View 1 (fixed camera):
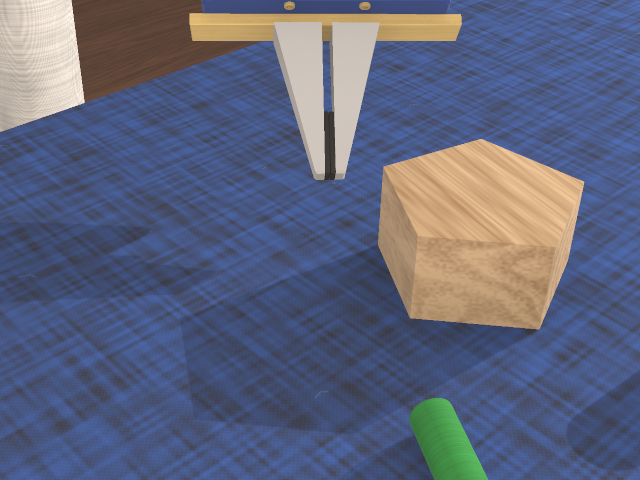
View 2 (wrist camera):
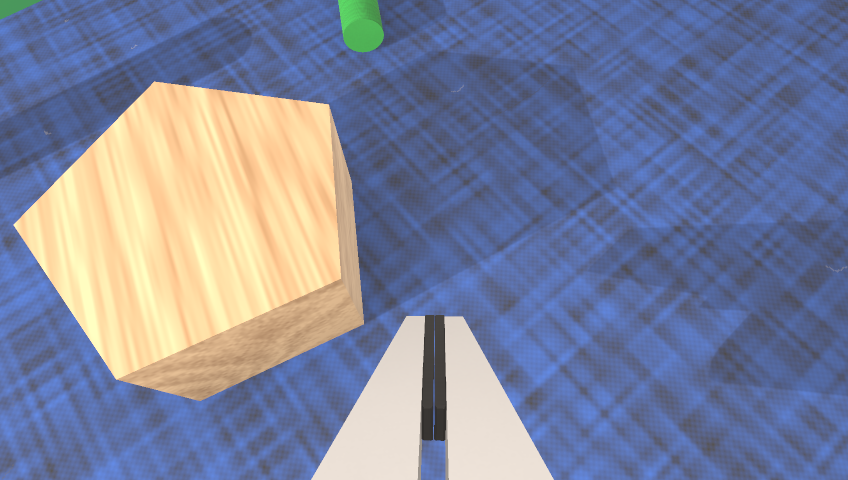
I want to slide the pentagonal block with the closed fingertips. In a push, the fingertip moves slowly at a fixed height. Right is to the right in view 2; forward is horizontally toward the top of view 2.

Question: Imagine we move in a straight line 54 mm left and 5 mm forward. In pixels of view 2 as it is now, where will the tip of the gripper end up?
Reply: (219, 312)

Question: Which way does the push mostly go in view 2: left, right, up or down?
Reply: left

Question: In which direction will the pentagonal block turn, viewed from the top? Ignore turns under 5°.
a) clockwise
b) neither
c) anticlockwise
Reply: a

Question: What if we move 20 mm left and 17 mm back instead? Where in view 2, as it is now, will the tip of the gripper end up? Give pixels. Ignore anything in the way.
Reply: (348, 400)
